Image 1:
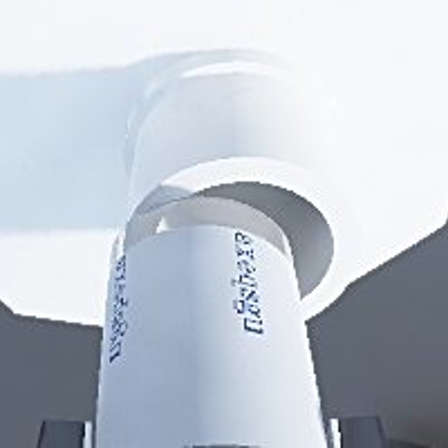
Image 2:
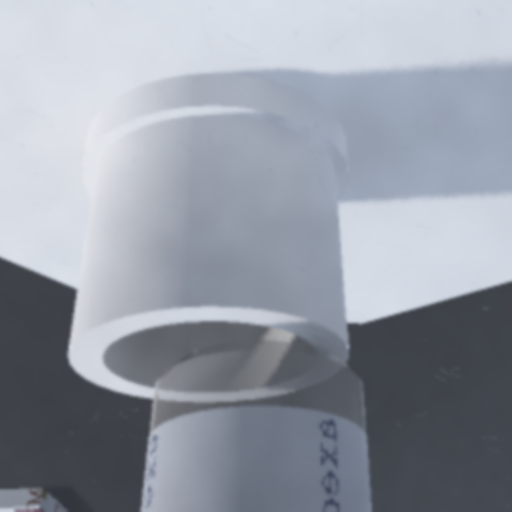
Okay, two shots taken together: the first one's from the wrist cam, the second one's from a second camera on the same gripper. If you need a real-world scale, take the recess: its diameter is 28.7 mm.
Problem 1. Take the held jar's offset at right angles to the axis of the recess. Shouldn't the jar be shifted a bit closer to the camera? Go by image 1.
No
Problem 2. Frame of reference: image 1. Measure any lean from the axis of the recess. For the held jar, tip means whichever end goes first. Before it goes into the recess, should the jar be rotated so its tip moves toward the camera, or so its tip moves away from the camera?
It should be rotated so its tip moves away from the camera.
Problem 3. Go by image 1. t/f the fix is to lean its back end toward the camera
true
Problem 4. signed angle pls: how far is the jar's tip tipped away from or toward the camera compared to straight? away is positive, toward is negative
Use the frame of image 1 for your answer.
-2.5°
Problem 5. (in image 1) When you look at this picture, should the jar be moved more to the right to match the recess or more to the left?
right
